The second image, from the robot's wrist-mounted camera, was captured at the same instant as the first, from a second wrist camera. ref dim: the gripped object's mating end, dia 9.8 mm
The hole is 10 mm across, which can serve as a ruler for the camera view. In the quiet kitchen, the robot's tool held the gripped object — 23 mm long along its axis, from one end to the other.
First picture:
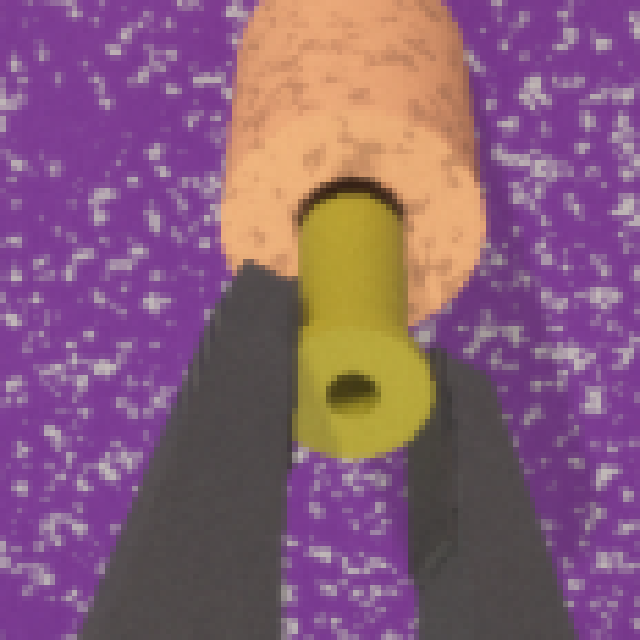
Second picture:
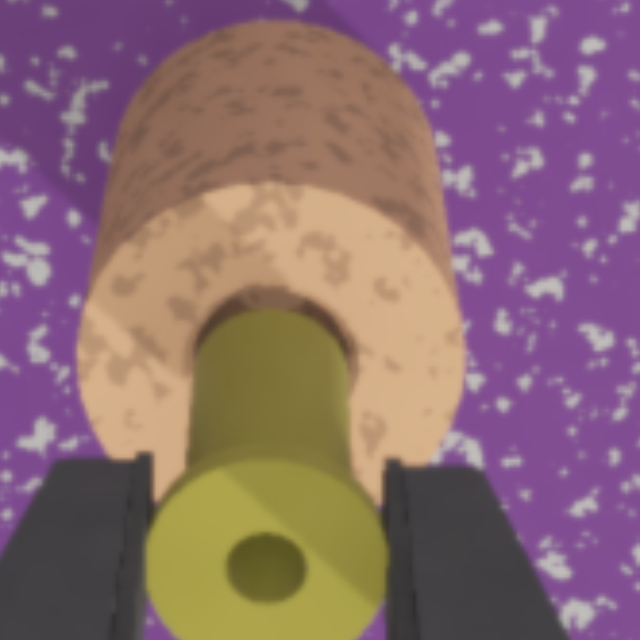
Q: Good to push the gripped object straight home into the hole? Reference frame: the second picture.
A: Yes. It's lined up and straight, so slide it straight in.
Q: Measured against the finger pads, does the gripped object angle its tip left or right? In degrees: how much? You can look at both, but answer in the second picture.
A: 0°
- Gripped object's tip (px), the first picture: (352, 240)
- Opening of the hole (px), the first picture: (352, 227)
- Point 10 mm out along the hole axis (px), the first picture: (352, 286)
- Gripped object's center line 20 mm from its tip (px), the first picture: (352, 370)
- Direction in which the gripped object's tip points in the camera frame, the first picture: [0.00, -0.47, 0.88]
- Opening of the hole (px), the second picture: (270, 365)
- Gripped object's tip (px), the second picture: (270, 380)
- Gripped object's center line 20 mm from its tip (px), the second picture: (267, 537)
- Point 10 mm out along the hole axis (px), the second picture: (269, 438)
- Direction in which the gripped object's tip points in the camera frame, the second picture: [0.02, -0.48, 0.88]
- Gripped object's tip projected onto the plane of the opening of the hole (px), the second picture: (270, 364)
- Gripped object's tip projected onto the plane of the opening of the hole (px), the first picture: (352, 227)
